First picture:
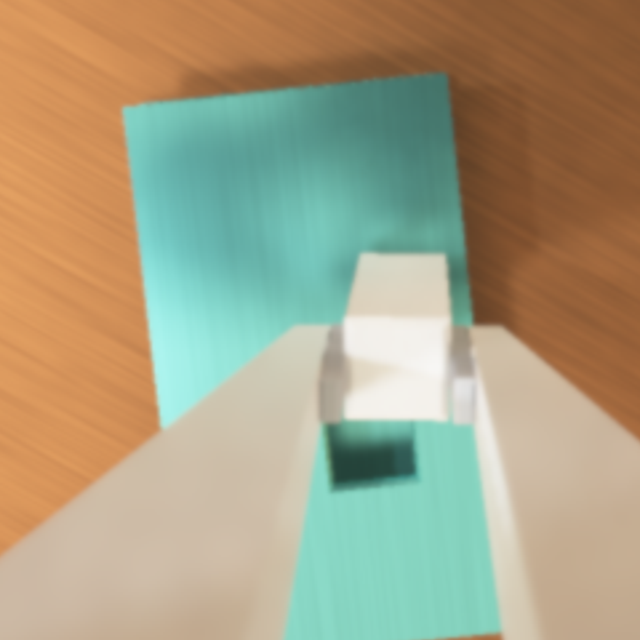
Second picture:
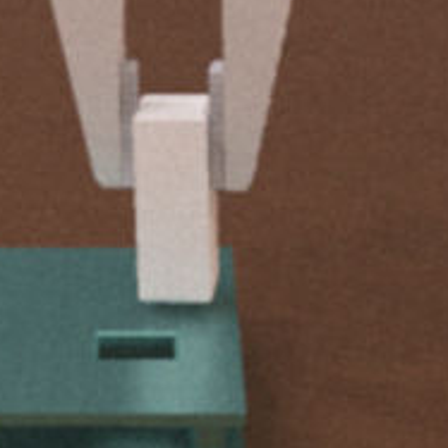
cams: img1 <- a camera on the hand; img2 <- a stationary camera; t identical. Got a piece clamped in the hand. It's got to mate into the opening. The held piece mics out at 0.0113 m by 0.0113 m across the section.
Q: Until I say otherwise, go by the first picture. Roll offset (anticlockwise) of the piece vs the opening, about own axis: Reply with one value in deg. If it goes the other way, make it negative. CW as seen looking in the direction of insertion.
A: -7
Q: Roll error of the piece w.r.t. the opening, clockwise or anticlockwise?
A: Clockwise
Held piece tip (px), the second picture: [179, 291]
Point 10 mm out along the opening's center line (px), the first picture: [367, 469]
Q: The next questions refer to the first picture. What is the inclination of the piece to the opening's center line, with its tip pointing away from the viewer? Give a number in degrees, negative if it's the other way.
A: -3
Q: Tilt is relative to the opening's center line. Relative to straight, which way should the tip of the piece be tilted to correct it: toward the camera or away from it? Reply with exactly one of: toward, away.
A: away
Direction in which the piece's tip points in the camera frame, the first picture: [0.00, -0.12, 0.99]
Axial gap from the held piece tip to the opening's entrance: 2 mm
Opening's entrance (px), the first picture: [370, 443]
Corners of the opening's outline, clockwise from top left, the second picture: [98, 332], [174, 332], [174, 358], [96, 358]
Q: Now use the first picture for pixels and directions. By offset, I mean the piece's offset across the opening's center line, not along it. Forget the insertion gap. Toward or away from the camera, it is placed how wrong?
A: Too much toward the camera
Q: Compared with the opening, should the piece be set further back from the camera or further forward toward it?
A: Further back
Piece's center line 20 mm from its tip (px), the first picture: [399, 338]
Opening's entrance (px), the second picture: [136, 345]
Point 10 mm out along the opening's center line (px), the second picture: [135, 284]
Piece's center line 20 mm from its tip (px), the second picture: [175, 174]
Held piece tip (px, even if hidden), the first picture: [402, 293]
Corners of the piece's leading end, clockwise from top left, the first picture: [367, 258], [439, 259], [437, 329], [366, 328]
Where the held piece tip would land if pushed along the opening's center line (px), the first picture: [402, 291]
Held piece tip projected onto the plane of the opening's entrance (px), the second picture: [179, 301]
